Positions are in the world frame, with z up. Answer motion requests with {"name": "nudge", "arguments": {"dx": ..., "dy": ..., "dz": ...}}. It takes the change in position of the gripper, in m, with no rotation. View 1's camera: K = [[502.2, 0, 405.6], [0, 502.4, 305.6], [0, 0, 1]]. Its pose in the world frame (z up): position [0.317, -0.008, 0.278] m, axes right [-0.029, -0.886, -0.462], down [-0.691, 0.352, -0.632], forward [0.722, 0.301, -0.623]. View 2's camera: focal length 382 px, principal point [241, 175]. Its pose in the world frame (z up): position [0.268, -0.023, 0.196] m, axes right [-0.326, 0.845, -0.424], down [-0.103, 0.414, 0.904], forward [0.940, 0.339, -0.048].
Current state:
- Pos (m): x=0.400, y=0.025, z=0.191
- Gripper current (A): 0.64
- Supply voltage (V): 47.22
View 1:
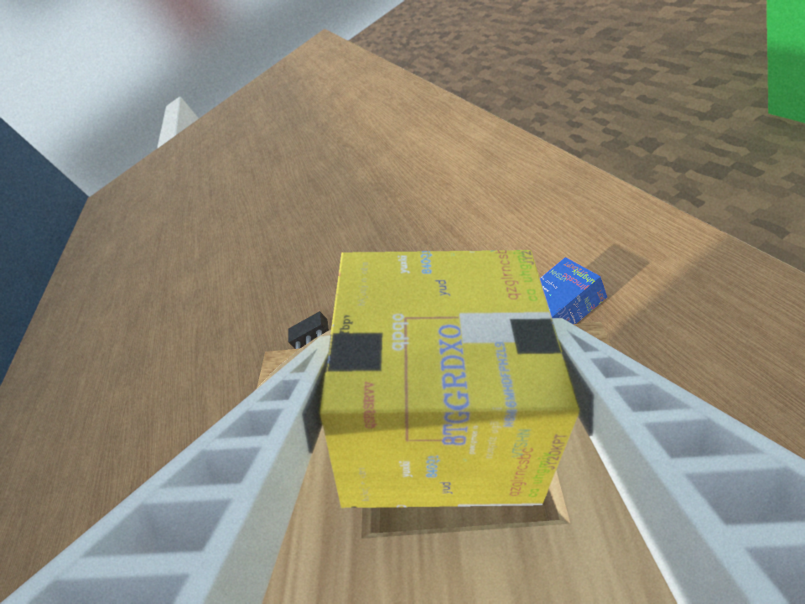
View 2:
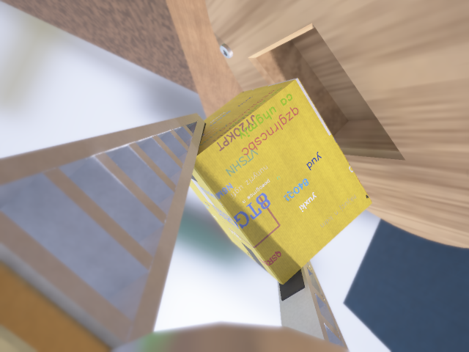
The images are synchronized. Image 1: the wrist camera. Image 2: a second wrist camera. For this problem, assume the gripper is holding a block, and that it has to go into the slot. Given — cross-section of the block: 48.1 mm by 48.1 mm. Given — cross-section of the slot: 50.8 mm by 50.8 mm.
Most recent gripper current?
0.64 A
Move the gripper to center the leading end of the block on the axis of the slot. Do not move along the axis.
{"name": "nudge", "arguments": {"dx": 0.004, "dy": -0.005, "dz": -0.002}}
